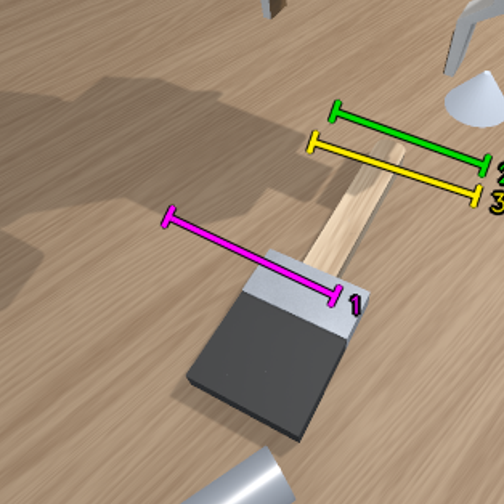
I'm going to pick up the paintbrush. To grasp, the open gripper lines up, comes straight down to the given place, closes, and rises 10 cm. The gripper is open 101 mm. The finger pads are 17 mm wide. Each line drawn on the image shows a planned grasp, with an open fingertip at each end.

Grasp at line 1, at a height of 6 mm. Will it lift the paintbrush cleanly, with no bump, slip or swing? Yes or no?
No
